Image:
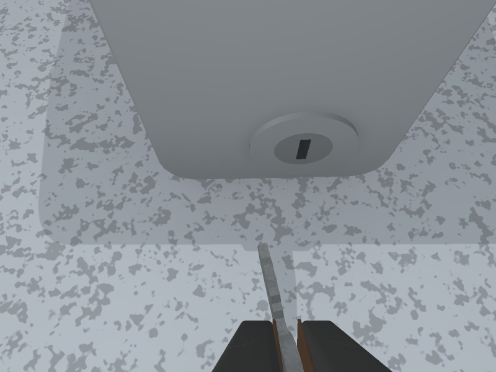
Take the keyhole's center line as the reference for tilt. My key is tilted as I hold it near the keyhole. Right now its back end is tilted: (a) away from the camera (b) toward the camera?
a
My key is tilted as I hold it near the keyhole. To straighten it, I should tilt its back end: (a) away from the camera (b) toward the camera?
b
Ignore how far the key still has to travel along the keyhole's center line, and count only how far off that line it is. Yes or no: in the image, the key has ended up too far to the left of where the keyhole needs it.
Yes
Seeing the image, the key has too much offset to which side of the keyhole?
The left
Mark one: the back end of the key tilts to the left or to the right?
right
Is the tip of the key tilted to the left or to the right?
The tip is tilted to the left.
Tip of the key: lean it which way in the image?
Right
